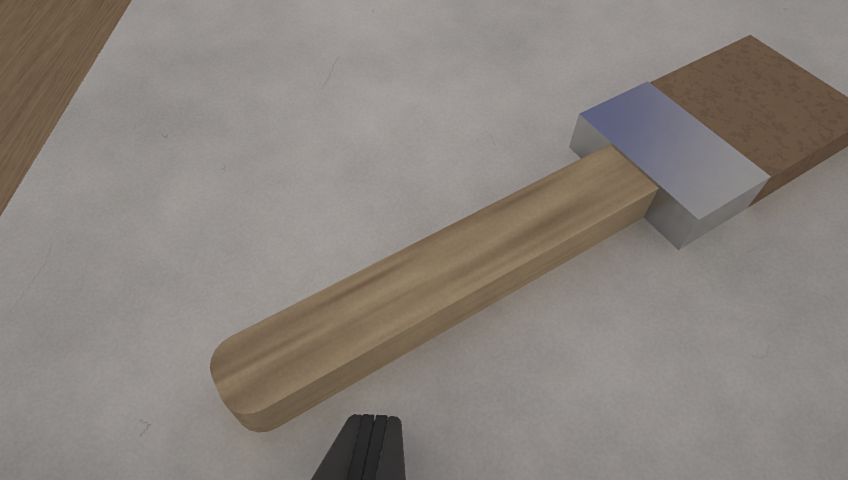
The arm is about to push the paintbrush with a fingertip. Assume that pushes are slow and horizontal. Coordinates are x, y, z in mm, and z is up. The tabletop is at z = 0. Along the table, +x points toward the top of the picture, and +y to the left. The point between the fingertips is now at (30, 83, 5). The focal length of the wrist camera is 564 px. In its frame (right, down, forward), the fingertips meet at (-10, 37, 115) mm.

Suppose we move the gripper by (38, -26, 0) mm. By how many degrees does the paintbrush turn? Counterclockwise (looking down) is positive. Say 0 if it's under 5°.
-7
